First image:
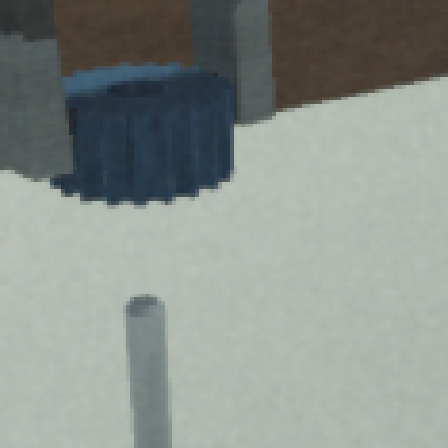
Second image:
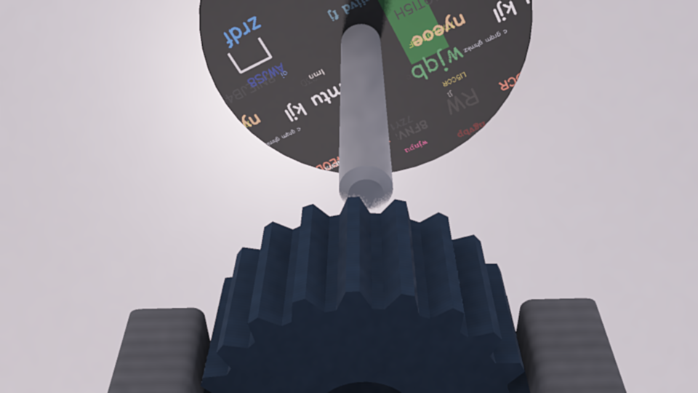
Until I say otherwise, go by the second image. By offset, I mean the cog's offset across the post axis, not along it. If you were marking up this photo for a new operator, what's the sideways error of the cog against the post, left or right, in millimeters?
Left, 1 mm
